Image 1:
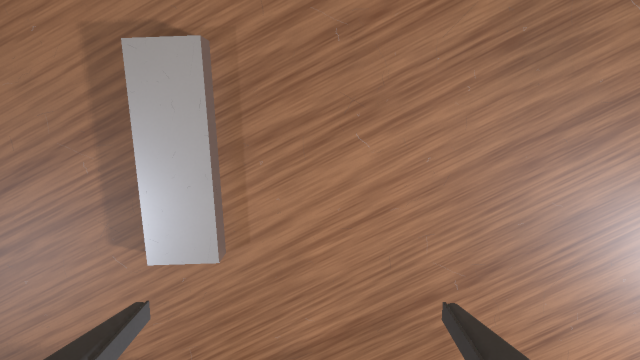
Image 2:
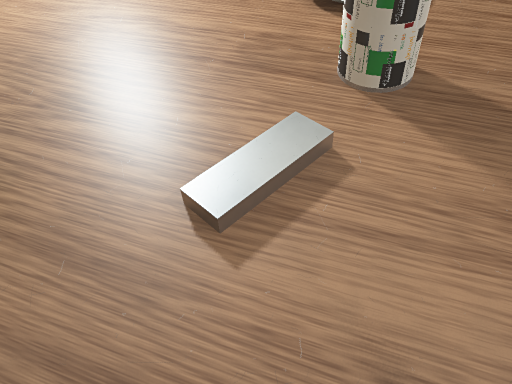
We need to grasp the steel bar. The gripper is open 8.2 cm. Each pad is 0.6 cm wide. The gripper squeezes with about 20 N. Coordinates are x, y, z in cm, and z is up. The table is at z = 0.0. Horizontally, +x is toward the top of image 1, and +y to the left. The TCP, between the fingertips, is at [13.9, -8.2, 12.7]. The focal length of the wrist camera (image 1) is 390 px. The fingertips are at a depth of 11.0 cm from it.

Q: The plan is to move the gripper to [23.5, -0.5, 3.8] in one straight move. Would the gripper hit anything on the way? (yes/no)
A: no
